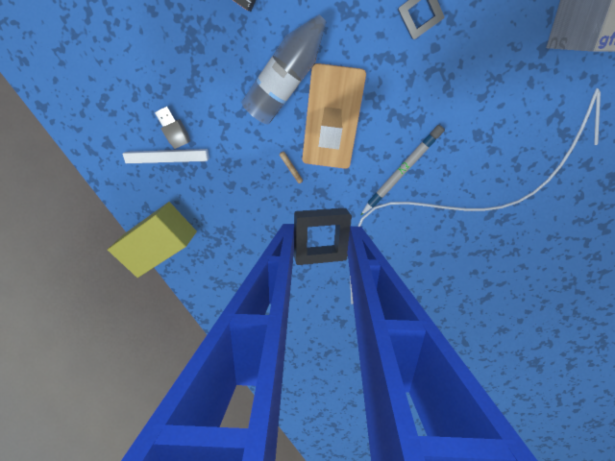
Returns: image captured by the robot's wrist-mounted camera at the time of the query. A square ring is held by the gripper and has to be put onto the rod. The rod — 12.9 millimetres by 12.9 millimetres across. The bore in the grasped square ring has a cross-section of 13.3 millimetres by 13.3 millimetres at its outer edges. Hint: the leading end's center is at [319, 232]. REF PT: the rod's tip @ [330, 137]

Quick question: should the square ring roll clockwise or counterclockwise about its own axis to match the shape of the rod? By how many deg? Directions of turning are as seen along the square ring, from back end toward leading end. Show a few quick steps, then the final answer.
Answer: Across its leading end, its midline runs from [293, 234] to [344, 230]
Matched to the rod, that would run from [293, 233] to [344, 232]
So it's rolled about 5° counterclockwise
Final answer: Clockwise, 5°
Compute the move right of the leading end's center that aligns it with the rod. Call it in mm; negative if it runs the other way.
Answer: 1.6
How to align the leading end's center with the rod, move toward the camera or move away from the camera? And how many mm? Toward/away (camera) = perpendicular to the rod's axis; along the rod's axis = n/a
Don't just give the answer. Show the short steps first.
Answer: Leading end at [319, 232], rod at [330, 137]
Gap along the axis ≈ 87.8 mm
Pushed straight on, it lands at [325, 165]
Its miss has a component of 27.7 px away from the camera
Scale that way ≈ 1.58 px/mm
Offset = 27.7 / 1.58 = 17.5 mm
Final answer: Toward, 17.5 mm
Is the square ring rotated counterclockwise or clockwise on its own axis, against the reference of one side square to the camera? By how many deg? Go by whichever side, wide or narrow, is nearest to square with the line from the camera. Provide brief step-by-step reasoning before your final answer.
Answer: Across its leading end, its midline runs from [293, 234] to [344, 230]
Square to the camera, that would run from [295, 244] to [343, 221]
So it's rolled about 25° clockwise
Final answer: Clockwise, 25°
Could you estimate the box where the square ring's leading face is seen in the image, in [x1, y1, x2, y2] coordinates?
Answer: [293, 207, 347, 257]
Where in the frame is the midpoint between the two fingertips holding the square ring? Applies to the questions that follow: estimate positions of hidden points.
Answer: [321, 238]
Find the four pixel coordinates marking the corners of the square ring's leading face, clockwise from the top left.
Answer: [293, 210], [347, 207], [342, 252], [293, 257]
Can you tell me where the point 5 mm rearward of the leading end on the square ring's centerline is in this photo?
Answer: [322, 238]
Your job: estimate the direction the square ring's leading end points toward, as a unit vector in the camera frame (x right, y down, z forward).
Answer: [-0.20, -0.50, 0.85]
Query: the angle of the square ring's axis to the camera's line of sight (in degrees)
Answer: 33°
